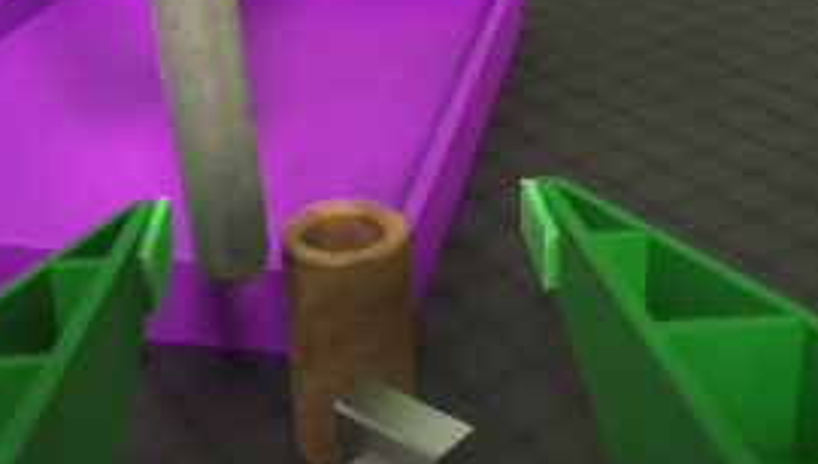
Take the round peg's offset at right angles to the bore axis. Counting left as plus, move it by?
-11.8 mm

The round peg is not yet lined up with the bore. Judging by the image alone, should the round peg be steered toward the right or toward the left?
Toward the right

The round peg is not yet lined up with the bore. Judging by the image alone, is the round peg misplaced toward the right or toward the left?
Toward the left

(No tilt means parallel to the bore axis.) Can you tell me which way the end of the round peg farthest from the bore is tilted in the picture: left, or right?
Left

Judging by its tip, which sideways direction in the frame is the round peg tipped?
Right

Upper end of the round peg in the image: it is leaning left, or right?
left

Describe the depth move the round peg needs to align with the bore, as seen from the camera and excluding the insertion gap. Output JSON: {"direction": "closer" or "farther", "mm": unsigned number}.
{"direction": "farther", "mm": 11.4}

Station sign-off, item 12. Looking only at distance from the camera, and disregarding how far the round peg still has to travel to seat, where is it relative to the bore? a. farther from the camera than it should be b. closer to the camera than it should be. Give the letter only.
b

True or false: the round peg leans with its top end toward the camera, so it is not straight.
False
